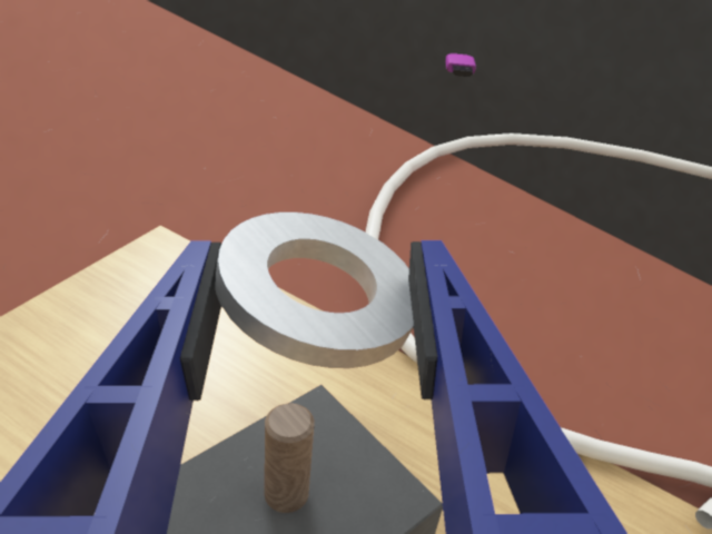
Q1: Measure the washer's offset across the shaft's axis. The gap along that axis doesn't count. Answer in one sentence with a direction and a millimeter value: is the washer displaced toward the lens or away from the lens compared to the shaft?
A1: It is displaced 2.5 mm toward the lens.
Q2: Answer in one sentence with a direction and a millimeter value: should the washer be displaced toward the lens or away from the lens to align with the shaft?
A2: It should be displaced 2.5 mm away from the lens.
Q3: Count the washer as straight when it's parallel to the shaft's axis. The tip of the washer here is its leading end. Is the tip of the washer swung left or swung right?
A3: It's swung left.
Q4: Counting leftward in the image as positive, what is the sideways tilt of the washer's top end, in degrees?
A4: -11.8°
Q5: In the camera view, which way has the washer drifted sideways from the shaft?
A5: To the right
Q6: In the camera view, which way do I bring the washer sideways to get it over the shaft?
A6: To the left
